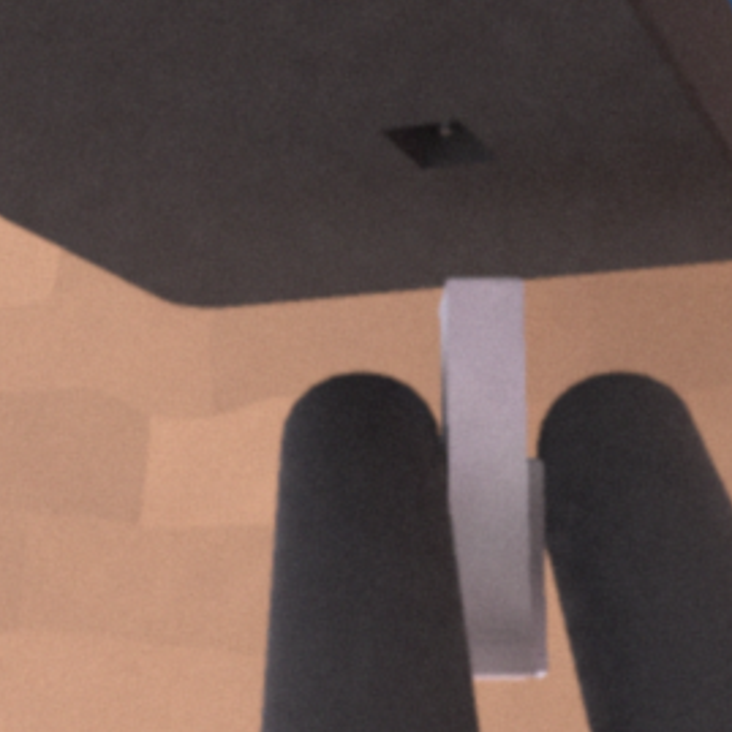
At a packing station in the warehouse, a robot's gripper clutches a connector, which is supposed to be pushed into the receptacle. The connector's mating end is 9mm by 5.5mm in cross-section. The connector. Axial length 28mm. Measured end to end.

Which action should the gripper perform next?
Tilt the connector's tail end 2.1° toward the camera, pivoting on its leading end. Turn it 21.7° counterclockwise, as seen from its tail end. Move the connector 3 mm left and 8 mm toward the camera. Then guide it straight in.
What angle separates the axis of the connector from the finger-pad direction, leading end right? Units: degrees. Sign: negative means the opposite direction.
0.4
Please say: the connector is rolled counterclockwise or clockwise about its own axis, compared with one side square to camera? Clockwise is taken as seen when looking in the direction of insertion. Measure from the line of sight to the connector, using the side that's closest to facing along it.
clockwise
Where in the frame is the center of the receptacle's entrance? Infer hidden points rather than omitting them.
(440, 145)
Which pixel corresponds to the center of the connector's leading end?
(480, 290)
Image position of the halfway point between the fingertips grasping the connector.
(487, 464)
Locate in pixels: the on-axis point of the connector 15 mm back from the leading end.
(483, 493)
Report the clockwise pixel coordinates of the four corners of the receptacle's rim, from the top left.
(378, 130), (459, 119), (499, 160), (422, 169)
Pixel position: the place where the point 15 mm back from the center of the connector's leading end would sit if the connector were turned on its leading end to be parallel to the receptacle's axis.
(484, 492)
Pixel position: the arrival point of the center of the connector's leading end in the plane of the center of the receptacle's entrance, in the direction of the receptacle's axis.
(477, 179)
